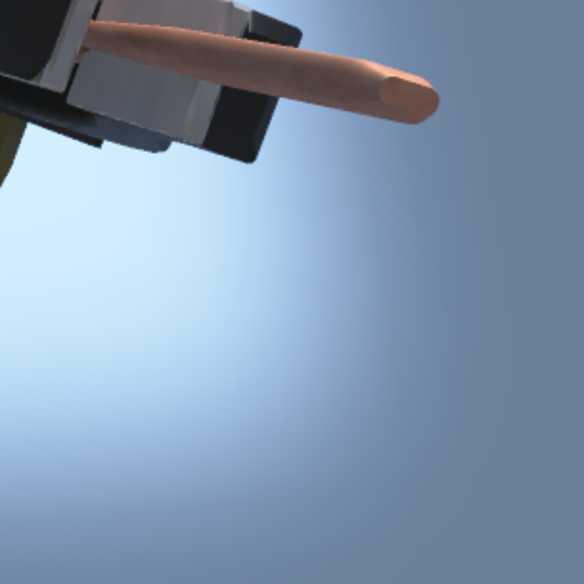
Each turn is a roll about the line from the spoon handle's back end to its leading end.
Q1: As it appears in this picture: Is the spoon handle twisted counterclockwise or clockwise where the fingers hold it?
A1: counterclockwise

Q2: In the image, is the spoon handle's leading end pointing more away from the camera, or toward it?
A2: toward
